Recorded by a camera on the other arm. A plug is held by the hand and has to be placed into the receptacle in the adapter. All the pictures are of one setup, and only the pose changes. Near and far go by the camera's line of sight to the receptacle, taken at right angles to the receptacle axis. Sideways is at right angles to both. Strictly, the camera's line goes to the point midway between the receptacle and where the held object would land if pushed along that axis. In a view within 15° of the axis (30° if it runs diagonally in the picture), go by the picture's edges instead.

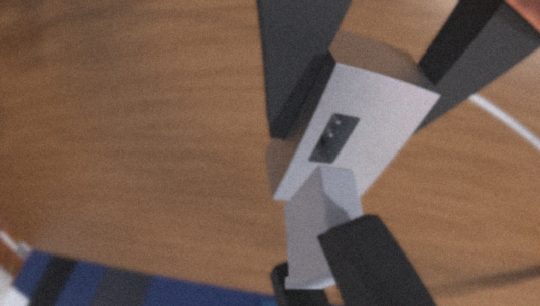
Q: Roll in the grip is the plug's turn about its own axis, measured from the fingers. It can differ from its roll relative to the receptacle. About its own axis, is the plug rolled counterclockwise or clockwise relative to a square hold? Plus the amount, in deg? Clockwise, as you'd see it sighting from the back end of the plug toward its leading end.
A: 0 degrees
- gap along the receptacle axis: 18 mm

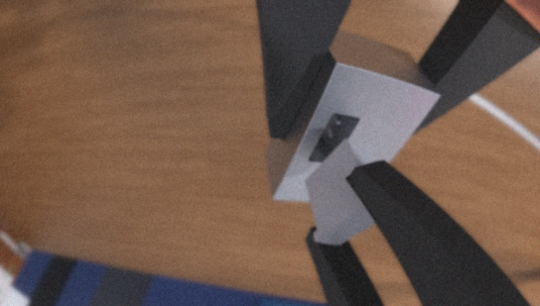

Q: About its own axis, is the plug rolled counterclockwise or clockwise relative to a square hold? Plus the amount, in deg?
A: clockwise, 16 degrees
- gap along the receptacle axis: 4 mm

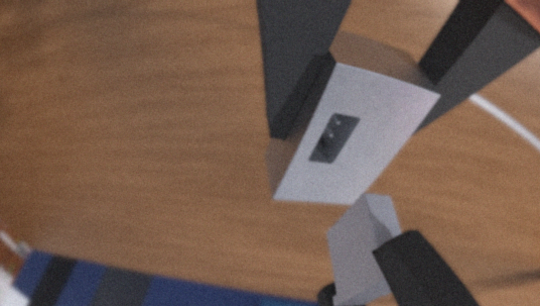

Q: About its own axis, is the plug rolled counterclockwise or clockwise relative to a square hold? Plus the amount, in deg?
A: 0 degrees
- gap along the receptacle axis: 19 mm

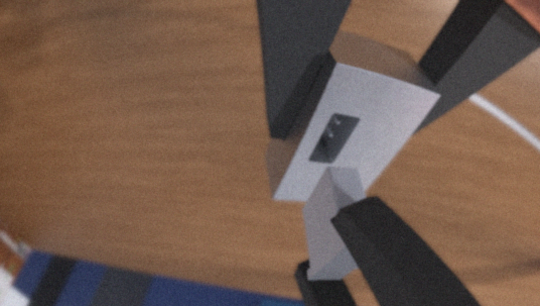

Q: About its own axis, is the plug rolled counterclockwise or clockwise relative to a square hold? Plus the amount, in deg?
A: 0 degrees
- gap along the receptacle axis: 13 mm

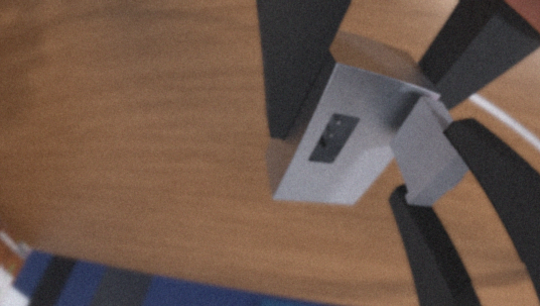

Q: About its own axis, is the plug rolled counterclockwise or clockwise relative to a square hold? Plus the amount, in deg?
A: 0 degrees
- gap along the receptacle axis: 2 mm
